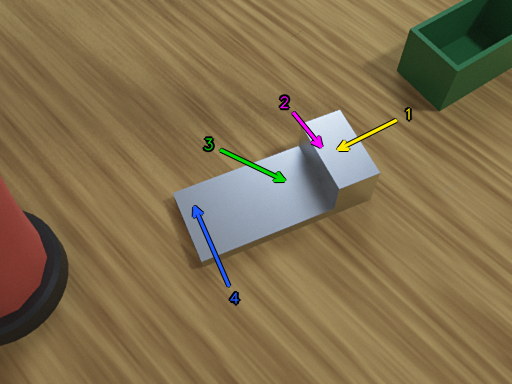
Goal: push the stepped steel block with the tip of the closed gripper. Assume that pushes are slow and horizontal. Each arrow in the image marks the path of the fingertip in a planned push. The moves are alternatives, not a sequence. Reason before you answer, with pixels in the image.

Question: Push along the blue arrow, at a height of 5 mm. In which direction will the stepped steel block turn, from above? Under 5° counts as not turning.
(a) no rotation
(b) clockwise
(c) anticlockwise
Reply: Center of mass: (297, 181)
Path: (228, 285) to (194, 207)
Looking along the push, its line passes 73 mm left of the center of mass.
Pushing on the left turns it clockwise.
Answer: b

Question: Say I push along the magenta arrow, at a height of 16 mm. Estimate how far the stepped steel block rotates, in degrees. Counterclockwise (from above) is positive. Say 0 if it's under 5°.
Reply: Center of mass: (297, 181)
Path: (293, 113) to (320, 146)
Looking along the push, its line passes 30 mm left of the center of mass.
Pushing on the left turns it clockwise.
Answer: -14
